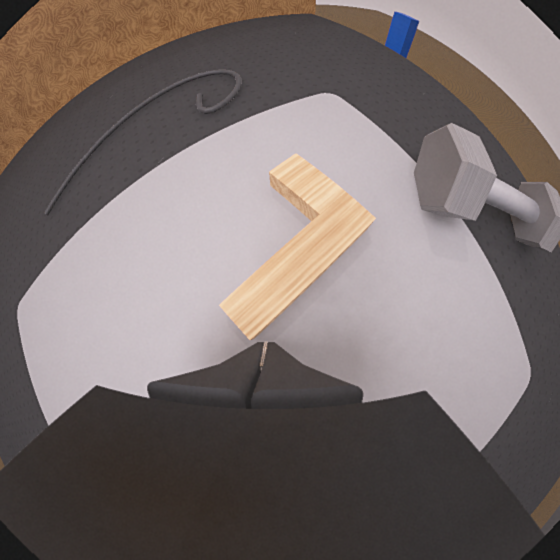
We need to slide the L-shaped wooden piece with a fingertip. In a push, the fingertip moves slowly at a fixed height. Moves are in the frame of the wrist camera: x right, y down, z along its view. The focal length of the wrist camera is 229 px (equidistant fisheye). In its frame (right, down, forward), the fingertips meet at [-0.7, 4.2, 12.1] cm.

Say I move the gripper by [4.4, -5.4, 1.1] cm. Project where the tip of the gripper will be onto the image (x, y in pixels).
[341, 259]

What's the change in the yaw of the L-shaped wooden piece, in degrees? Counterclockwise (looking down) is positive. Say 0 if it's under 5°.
0
